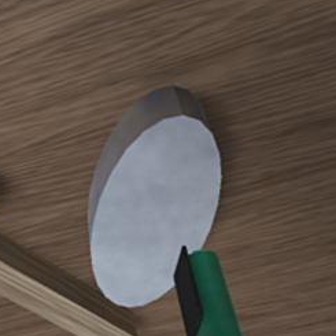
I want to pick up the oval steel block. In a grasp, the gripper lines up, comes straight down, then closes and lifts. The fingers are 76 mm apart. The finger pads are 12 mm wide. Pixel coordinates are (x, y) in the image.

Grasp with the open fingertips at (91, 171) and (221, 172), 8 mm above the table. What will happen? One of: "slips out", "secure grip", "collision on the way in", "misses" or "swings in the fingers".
swings in the fingers
